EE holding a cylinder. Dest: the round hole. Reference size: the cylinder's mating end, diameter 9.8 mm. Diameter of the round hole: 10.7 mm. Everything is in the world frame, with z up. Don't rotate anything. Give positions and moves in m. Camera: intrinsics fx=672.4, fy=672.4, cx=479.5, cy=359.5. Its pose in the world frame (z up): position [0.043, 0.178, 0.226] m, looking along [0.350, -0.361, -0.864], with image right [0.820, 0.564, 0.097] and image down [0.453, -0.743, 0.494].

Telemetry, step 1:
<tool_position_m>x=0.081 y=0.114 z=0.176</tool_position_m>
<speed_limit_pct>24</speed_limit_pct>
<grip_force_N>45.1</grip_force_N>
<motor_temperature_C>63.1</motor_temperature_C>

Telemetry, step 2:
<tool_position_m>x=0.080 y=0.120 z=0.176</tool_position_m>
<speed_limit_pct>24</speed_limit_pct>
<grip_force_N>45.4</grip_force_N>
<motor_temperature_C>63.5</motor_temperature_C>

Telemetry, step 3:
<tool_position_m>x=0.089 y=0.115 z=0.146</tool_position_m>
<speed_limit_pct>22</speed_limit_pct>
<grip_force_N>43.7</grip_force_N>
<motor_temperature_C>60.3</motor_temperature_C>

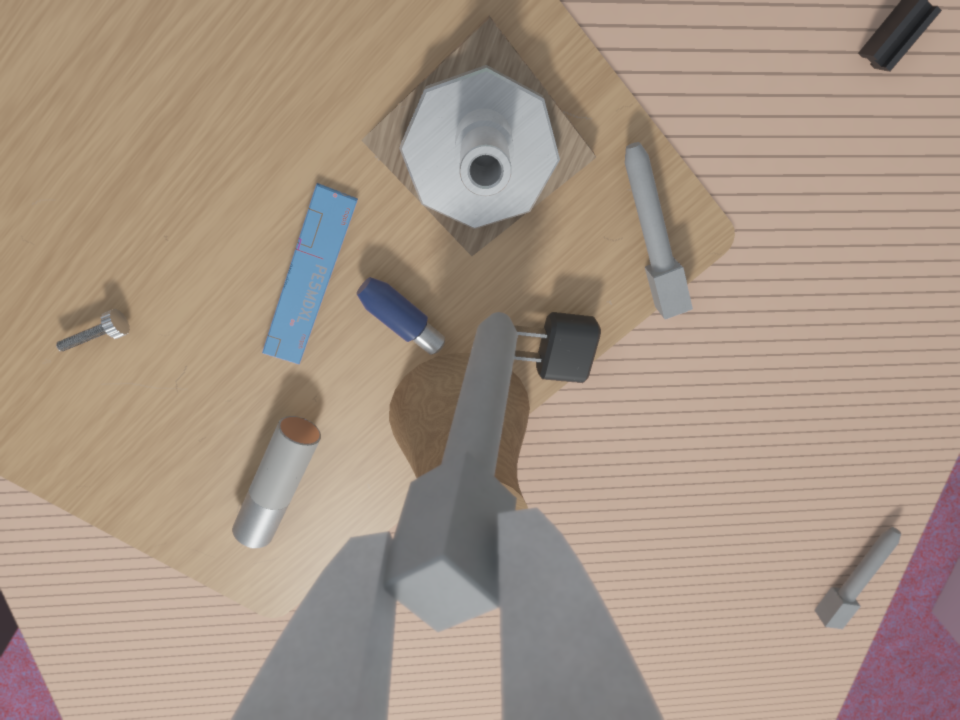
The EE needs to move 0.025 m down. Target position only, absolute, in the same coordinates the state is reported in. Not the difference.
x=0.089 y=0.115 z=0.121

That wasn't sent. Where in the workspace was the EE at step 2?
x=0.080 y=0.120 z=0.176
